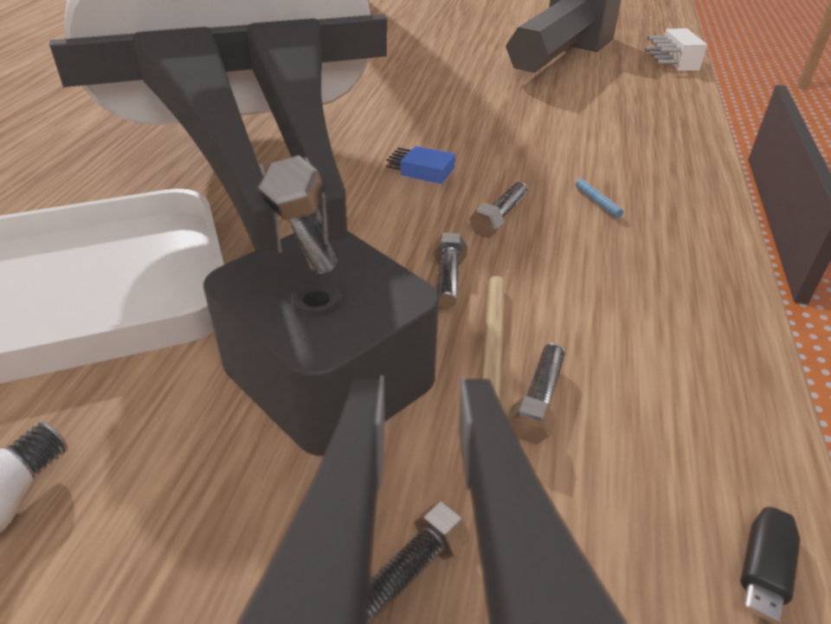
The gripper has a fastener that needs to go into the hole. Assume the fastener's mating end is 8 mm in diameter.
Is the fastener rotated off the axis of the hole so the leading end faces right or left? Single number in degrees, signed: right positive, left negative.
+10
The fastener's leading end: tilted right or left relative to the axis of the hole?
Right
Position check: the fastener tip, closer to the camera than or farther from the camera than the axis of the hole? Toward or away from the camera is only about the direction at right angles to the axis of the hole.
Closer
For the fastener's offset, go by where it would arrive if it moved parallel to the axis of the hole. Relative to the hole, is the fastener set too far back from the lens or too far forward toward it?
Too far forward toward the lens, 4.6 mm.
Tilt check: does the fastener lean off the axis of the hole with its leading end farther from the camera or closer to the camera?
Farther
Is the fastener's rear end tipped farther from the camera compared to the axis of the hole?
No
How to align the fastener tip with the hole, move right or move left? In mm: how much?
3.1 mm left
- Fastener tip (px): [323, 262]
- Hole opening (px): [316, 294]
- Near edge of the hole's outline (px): [316, 303]
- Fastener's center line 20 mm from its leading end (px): [305, 220]
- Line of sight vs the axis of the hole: 52°
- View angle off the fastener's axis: 35°
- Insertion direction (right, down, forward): [-0.01, 0.76, 0.65]
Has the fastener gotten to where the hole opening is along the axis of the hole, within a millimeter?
No
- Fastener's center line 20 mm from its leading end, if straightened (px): [317, 200]
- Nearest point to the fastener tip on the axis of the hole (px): [311, 253]
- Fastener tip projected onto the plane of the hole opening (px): [327, 303]
